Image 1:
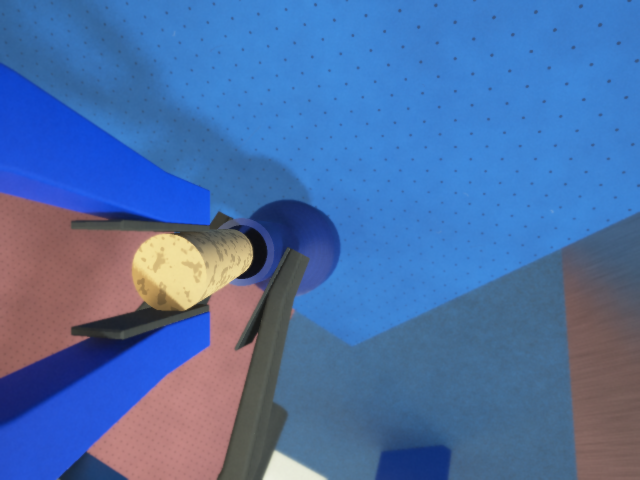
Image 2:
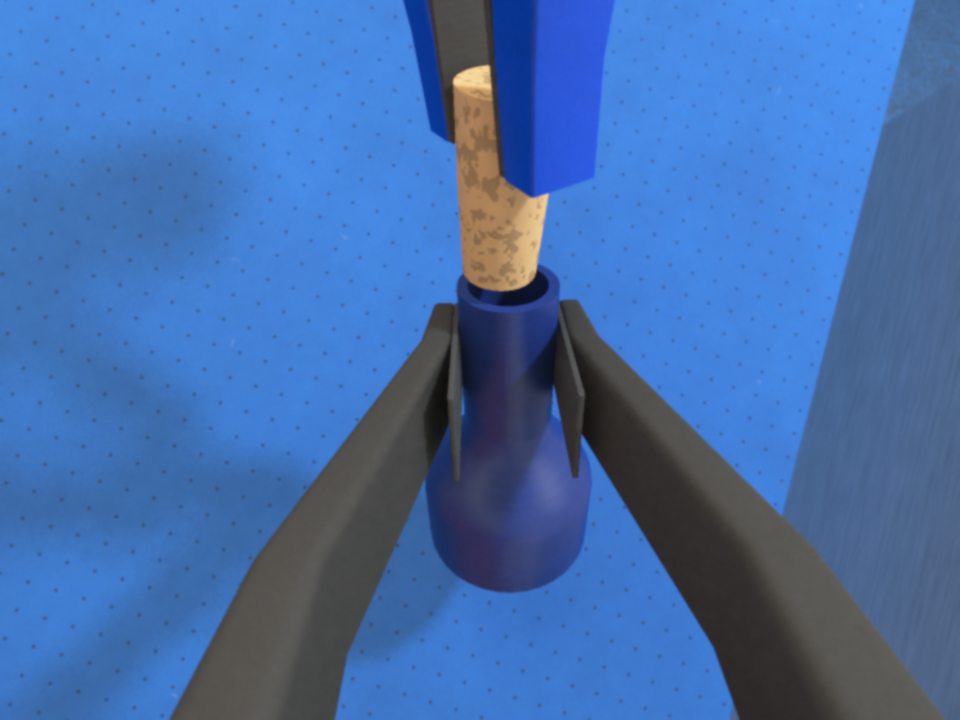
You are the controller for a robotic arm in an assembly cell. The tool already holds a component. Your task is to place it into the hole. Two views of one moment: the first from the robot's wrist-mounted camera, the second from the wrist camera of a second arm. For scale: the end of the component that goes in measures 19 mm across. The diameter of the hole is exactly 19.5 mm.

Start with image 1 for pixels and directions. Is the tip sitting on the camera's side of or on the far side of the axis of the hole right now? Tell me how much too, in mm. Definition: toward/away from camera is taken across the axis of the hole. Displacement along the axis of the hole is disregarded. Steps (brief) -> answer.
Image 1: tip at x=229, y=252, hole at x=241, y=252
Image 2: tip at x=499, y=268, hole at x=508, y=284
Let g be the gap along the axis, d the offset away from image 1's camera, and s the offset downward in image 1
s ≈ -0.1 mm
In image 1 it looks 4.0 mm out along the axis: 0.35 g + 0.94 d = 4.0
In image 2 it looks 3.5 mm out along the axis: 0.86 g - 0.29 d - 0.43 s = 3.5
Solving: g = 4.8 mm, d = 2.5 mm
=> 2.5 mm to the far side
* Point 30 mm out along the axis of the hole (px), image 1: x=204, y=255
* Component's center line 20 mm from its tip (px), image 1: x=204, y=261
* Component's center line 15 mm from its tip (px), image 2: x=502, y=210
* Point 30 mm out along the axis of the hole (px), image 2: x=508, y=158
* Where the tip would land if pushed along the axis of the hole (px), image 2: x=499, y=286
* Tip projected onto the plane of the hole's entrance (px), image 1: x=234, y=252
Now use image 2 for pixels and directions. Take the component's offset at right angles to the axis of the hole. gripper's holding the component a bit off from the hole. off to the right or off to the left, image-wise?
to the left
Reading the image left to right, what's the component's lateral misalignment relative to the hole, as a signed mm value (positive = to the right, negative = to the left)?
-2.1 mm
